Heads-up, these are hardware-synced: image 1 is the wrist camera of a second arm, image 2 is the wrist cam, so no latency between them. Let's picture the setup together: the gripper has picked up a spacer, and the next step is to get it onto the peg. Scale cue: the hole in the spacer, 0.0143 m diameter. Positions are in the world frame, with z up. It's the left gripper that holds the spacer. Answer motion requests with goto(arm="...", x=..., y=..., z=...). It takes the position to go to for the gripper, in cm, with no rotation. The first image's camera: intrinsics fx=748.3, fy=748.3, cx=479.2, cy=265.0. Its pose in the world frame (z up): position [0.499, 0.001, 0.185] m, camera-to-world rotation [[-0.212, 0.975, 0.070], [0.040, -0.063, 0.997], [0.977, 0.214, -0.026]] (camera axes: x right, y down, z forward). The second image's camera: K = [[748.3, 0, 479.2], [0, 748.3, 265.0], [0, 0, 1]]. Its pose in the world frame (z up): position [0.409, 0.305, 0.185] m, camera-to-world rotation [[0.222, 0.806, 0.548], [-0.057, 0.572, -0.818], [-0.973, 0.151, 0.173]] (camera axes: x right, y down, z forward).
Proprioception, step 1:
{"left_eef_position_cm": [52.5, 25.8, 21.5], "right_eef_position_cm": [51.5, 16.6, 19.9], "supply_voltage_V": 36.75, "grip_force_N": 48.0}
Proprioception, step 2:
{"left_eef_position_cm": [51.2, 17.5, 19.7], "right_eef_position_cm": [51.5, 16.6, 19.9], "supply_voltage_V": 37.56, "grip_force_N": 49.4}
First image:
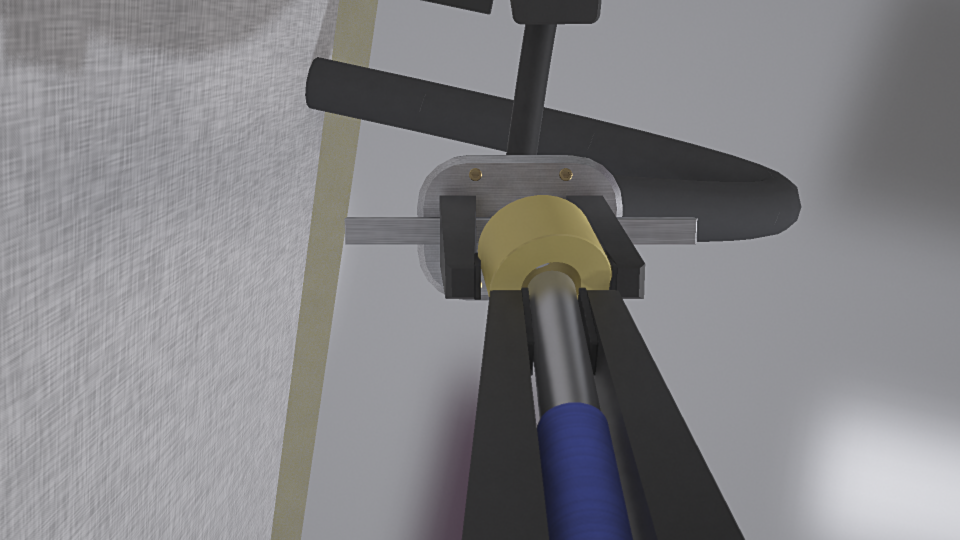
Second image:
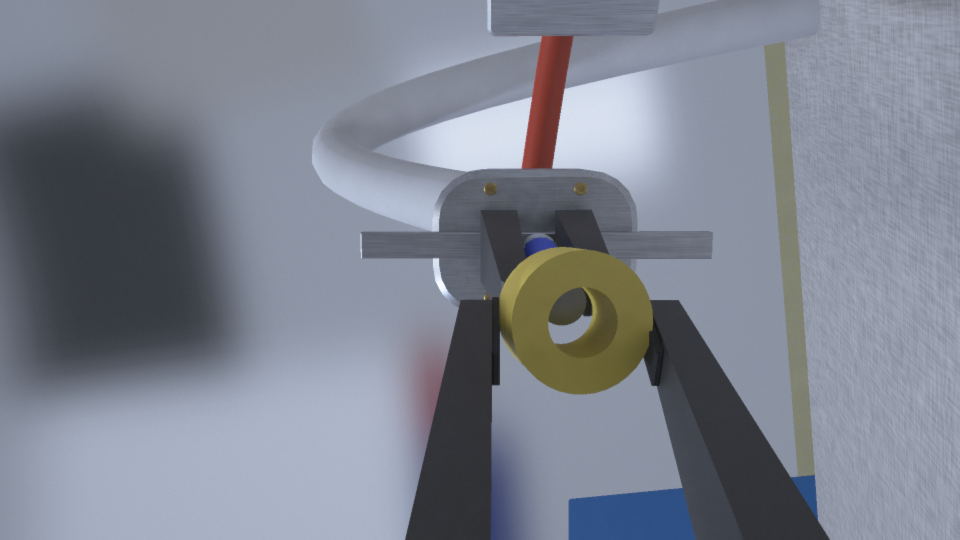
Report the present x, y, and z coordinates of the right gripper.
[51.5, 16.6, 19.9]

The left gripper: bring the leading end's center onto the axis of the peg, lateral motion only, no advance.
goto(arm="left", x=51.1, y=17.4, z=19.6)

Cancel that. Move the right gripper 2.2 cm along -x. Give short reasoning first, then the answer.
Now at [51.5, 16.6, 19.9]
Move by [-2.2, 0.0, 0.0]
x: 51.5 - 2.2 = 49.3
y: 16.6 + 0.0 = 16.6
z: 19.9 + 0.0 = 19.9
=> goto(arm="right", x=49.3, y=16.6, z=19.9)
